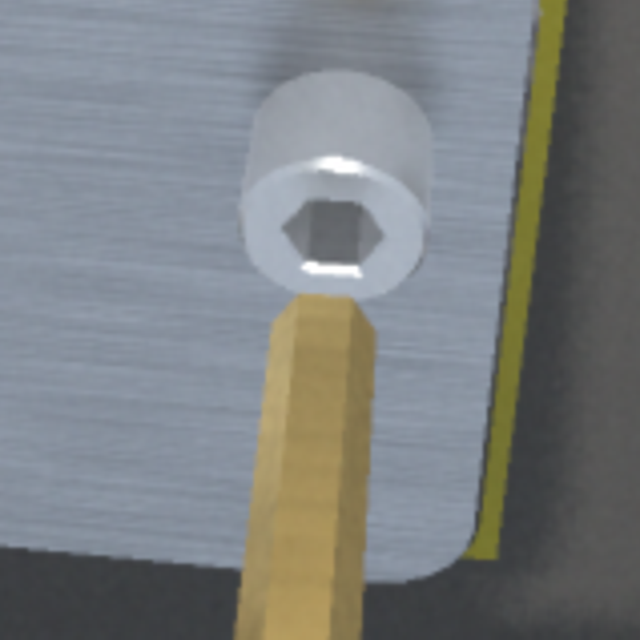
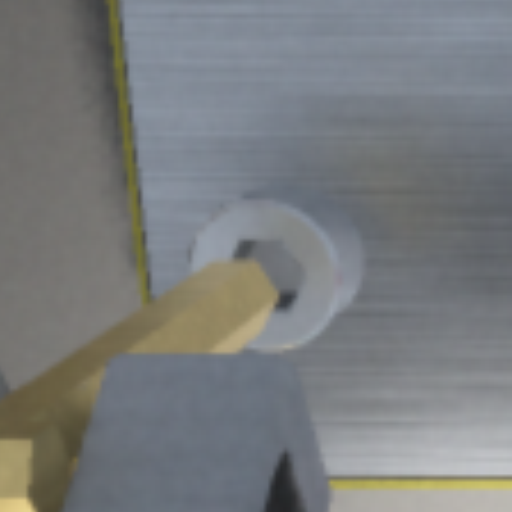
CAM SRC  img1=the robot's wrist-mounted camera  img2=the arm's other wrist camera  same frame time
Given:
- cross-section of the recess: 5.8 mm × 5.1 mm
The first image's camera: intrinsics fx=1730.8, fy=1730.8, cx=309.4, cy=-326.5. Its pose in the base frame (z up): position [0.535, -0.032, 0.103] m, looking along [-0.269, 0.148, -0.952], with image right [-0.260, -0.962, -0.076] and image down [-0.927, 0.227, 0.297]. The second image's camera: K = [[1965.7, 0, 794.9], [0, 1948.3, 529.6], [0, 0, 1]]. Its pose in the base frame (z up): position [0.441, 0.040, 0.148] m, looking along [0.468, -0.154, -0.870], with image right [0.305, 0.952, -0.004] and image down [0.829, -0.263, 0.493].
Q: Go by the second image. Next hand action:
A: It's lined up and straight, so push it straight in.
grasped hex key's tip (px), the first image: (324, 322)
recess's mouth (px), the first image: (333, 237)
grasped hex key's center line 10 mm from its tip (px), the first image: (310, 488)
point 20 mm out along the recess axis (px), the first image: (302, 564)
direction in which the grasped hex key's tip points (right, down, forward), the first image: [0.08, -0.47, 0.88]
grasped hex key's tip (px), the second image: (239, 294)
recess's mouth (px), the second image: (262, 276)
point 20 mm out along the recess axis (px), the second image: (176, 342)
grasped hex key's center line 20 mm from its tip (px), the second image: (142, 366)
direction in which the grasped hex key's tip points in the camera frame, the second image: [0.01, -0.32, 0.95]
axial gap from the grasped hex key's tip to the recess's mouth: 6.0 mm
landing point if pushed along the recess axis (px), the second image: (262, 276)
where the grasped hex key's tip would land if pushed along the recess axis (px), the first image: (332, 237)
